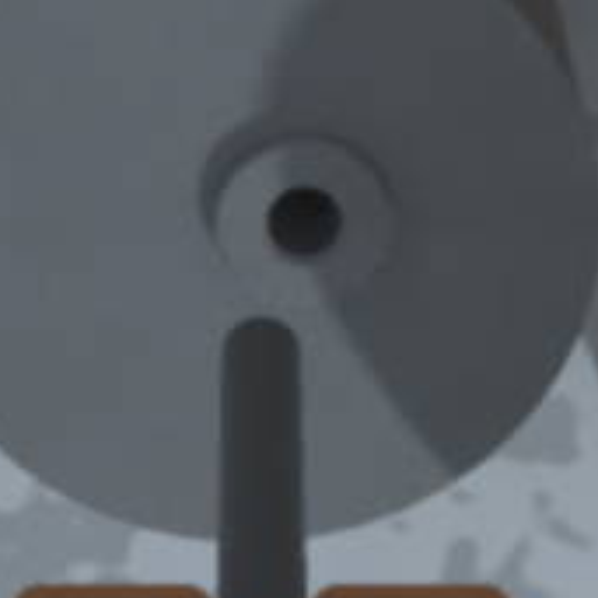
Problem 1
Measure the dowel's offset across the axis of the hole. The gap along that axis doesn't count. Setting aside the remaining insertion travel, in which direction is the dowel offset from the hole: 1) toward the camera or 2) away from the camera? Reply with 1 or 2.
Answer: 1

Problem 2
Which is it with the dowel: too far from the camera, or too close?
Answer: Too close to the camera, 5.8 mm.

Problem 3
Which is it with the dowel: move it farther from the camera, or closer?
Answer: Move it farther from the camera, 5.8 mm.

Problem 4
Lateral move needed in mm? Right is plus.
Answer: 3.2 mm

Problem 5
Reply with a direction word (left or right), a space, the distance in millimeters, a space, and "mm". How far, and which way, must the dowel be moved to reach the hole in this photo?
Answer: right 3.2 mm

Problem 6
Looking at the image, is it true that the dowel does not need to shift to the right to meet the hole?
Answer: No
